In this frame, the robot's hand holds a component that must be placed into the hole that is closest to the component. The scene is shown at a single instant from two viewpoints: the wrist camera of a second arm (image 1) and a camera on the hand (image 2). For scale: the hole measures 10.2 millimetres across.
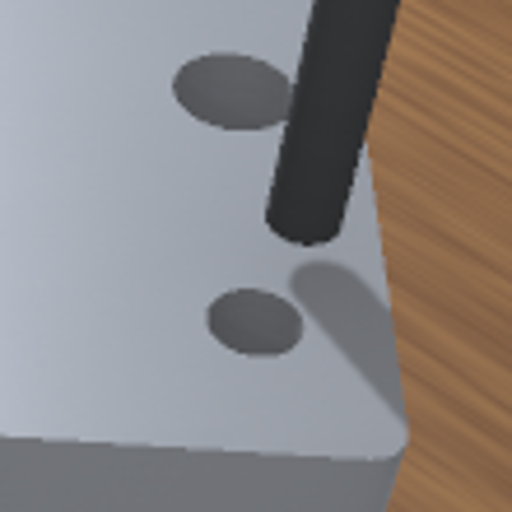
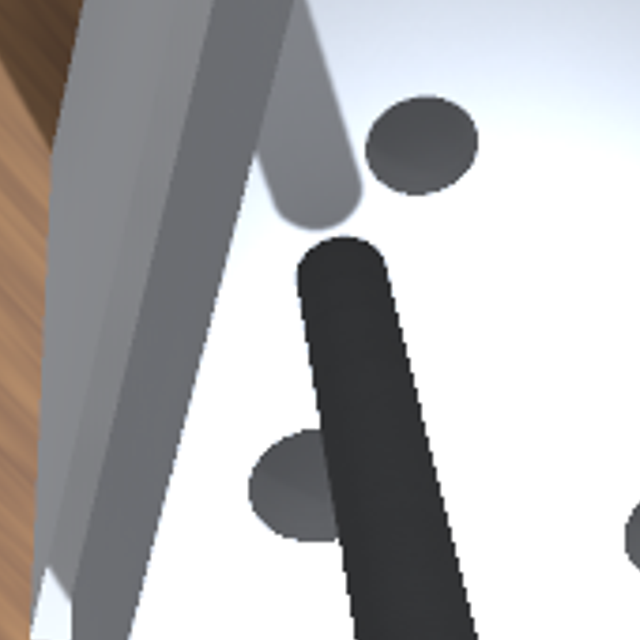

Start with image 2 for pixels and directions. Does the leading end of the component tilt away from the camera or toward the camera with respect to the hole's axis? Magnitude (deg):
away, 1°
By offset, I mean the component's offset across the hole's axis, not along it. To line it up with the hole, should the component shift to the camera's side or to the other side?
the camera's side
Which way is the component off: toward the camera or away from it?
Away from the camera, 8.1 mm.
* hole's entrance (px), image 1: (255, 322)
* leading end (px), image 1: (302, 222)
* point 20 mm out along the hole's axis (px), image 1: (289, 171)
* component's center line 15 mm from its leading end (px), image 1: (330, 109)
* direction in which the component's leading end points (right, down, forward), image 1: [-0.07, 0.64, 0.76]
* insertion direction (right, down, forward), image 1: [-0.07, 0.65, 0.75]
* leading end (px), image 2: (341, 272)
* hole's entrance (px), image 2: (421, 146)
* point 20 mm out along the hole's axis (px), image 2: (461, 277)
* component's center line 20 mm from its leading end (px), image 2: (370, 417)
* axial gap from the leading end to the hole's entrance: 4.1 mm
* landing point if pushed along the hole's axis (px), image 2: (335, 246)
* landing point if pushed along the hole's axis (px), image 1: (295, 251)
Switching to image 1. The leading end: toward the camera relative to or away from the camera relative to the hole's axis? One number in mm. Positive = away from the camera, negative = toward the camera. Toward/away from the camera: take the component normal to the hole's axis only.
12.3
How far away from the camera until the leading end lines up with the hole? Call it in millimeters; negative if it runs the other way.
-12.3
